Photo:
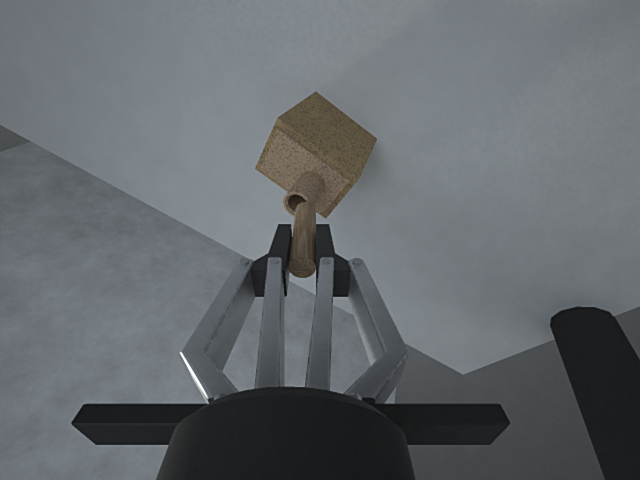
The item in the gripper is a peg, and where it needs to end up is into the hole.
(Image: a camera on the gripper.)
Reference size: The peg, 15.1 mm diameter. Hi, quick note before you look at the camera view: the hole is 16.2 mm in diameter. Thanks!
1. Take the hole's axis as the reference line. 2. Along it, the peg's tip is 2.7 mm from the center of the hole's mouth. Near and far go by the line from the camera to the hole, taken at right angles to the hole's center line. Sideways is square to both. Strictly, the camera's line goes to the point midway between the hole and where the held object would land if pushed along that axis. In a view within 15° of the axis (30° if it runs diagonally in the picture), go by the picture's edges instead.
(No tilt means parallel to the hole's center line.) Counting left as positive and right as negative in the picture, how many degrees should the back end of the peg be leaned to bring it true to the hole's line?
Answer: 13°

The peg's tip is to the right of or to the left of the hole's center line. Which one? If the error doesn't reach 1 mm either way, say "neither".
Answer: right

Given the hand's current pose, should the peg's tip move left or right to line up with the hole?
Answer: left

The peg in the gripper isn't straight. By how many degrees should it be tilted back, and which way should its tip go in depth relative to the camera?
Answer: 14°, tip toward the camera

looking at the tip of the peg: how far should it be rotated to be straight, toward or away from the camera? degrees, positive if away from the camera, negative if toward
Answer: -14°

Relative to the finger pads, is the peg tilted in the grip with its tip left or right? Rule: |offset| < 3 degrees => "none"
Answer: none

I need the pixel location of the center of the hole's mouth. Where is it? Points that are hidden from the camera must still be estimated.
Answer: [296, 205]

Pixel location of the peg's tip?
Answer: [305, 211]

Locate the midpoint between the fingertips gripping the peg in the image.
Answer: [304, 236]

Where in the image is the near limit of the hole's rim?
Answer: [301, 198]

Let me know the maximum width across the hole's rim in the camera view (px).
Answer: 22

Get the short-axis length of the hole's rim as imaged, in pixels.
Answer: 16

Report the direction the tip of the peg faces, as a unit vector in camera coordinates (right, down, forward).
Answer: [0.00, -0.58, 0.82]

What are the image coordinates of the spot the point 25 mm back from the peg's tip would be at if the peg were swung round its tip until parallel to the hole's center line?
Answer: [292, 230]

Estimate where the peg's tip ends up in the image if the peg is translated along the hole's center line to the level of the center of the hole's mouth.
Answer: [306, 209]

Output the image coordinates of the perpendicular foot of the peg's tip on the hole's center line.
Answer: [295, 207]

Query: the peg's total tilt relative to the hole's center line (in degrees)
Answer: 19
